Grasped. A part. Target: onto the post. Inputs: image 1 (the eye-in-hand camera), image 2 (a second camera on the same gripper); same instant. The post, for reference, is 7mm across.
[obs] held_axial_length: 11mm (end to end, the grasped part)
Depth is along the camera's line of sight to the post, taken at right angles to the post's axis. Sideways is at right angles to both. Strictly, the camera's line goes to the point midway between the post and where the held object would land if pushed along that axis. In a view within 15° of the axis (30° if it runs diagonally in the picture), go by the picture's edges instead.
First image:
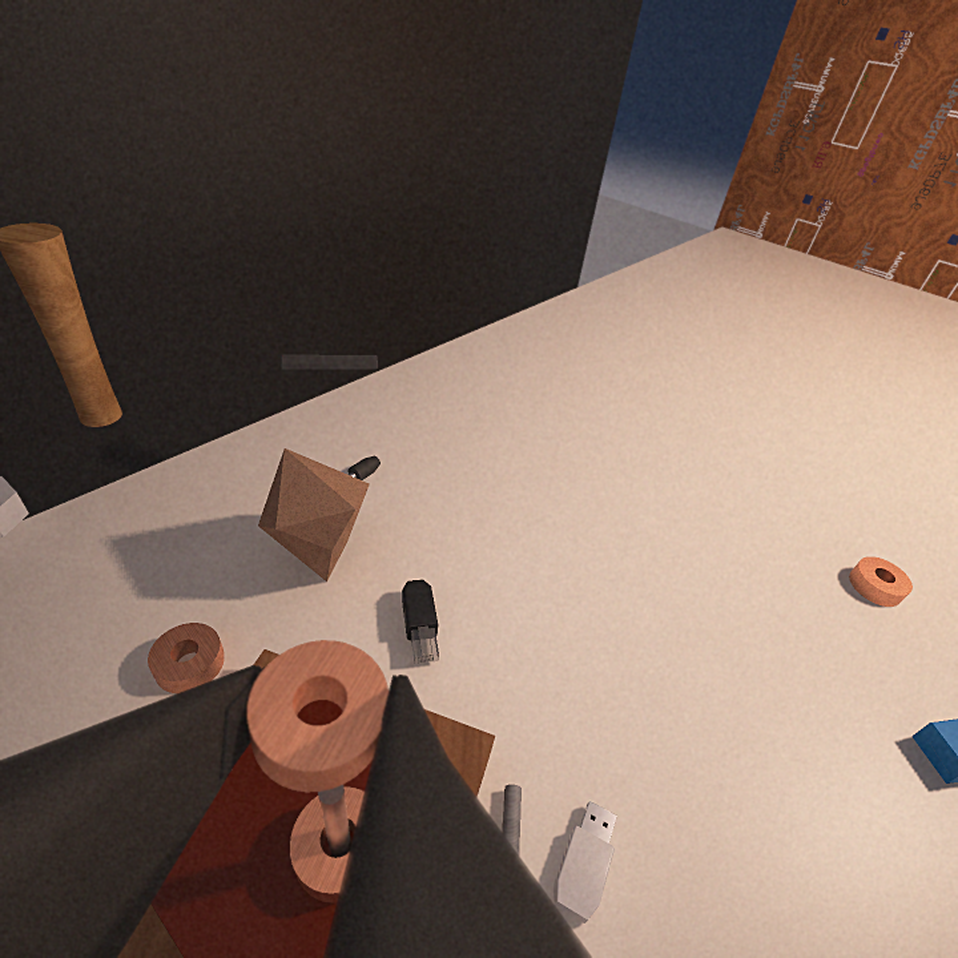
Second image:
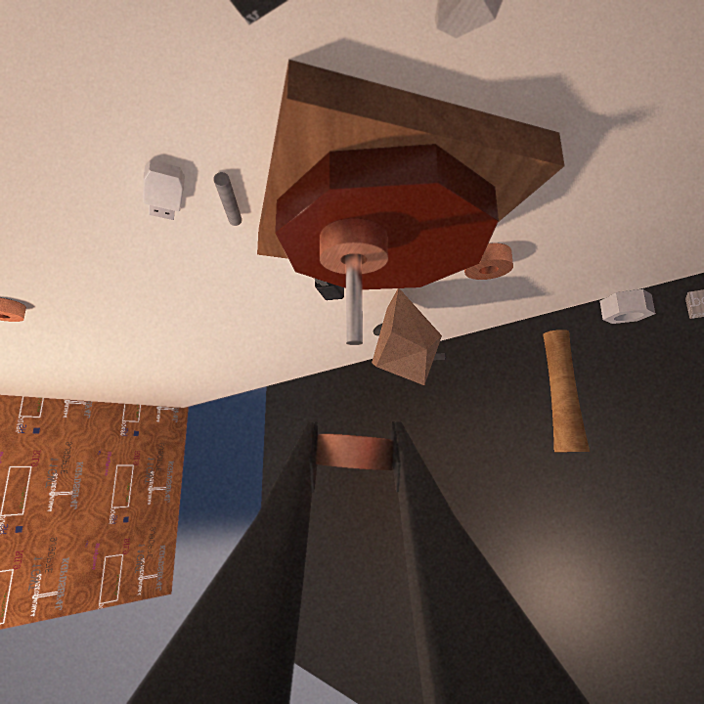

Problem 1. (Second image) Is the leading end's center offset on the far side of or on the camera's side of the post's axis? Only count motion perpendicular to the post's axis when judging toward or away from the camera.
Far side
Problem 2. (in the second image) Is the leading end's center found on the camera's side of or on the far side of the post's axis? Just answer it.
Far side
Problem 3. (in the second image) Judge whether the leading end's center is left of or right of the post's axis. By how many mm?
Right, 0.3 mm
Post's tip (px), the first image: [331, 790]
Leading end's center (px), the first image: [320, 723]
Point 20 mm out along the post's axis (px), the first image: [326, 760]
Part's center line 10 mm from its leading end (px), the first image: [320, 702]
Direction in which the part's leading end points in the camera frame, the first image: [-0.19, 0.74, 0.65]
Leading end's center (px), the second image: [355, 437]
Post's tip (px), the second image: [354, 343]
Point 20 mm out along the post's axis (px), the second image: [354, 390]
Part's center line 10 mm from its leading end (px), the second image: [354, 463]
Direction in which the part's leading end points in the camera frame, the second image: [0.08, -0.97, 0.24]
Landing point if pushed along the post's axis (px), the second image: [355, 343]
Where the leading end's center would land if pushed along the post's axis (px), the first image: [330, 788]
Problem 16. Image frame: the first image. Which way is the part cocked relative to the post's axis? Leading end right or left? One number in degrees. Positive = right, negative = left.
-5
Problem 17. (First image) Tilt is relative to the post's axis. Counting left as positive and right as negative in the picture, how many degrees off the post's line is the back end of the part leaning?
-5°
